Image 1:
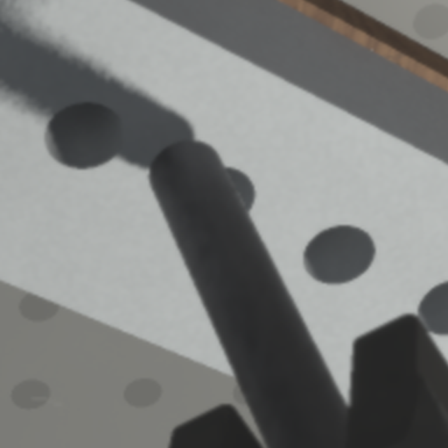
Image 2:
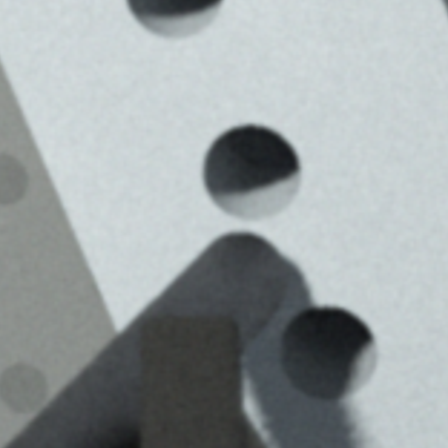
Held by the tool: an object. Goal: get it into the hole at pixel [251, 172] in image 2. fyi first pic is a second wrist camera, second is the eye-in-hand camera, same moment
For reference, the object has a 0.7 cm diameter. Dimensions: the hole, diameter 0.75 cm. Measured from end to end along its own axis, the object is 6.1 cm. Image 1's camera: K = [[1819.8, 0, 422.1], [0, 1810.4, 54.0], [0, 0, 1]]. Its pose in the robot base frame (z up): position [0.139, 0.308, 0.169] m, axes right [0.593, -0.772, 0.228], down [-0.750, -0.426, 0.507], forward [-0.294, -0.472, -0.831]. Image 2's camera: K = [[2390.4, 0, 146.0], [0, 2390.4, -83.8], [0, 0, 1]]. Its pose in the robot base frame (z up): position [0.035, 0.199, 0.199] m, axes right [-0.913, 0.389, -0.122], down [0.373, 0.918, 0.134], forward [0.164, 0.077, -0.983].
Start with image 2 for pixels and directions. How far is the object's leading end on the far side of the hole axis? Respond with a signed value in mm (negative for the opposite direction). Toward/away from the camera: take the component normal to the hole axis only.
+6.8

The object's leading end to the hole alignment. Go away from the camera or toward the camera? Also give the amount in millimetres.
toward, 6.8 mm
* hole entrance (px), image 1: (217,197)
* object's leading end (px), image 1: (185,171)
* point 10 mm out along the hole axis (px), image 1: (231,259)
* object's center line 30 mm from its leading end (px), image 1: (278,366)
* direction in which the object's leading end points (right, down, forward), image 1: [-0.35, -0.47, 0.81]
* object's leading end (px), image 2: (242,277)
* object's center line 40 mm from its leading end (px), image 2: (100,436)
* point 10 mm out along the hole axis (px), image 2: (240,206)
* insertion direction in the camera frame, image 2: [0.12, -0.13, 0.98]
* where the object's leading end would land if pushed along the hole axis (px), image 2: (246,262)
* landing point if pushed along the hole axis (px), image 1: (180,149)

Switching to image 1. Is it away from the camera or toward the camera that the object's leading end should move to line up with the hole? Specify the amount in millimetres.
away, 6.6 mm
